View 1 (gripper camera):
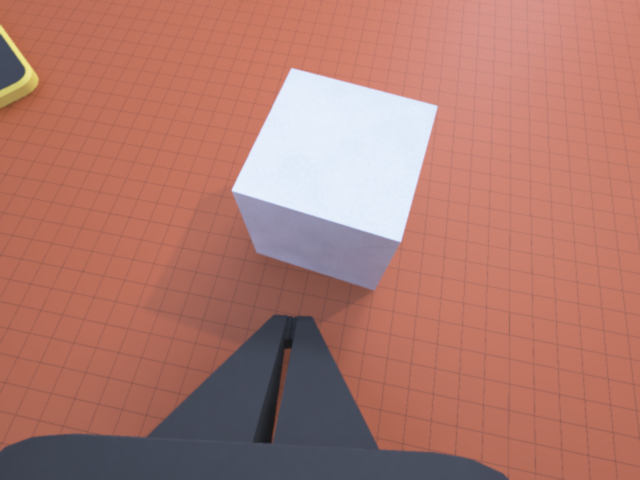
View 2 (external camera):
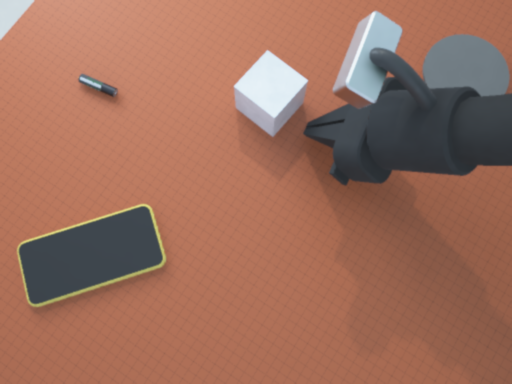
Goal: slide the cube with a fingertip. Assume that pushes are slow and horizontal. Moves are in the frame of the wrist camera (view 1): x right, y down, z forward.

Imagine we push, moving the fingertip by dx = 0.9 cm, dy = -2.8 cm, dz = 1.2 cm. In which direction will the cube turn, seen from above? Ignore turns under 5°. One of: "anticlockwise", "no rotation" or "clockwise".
no rotation
